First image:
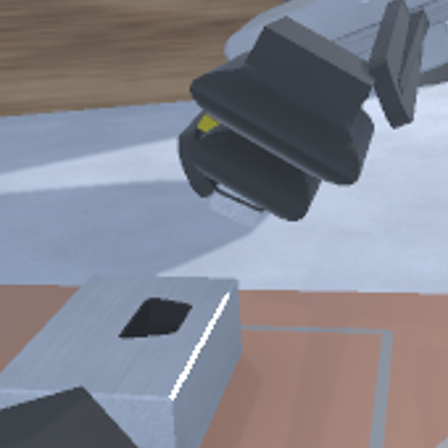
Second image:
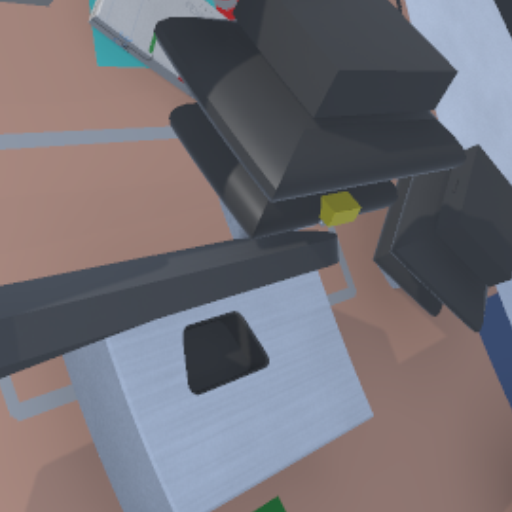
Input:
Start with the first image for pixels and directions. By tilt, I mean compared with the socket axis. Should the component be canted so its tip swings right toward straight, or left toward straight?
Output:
Right

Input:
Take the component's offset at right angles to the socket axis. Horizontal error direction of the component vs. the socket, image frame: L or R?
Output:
R

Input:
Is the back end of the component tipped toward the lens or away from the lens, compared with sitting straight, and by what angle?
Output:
Toward the lens, 6°

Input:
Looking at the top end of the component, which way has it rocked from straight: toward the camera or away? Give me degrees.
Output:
Toward the camera, 6°

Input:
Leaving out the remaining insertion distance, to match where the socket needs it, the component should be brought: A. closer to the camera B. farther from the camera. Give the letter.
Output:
B

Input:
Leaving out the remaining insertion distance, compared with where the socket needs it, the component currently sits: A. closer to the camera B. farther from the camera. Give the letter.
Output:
A

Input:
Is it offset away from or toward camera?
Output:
Toward
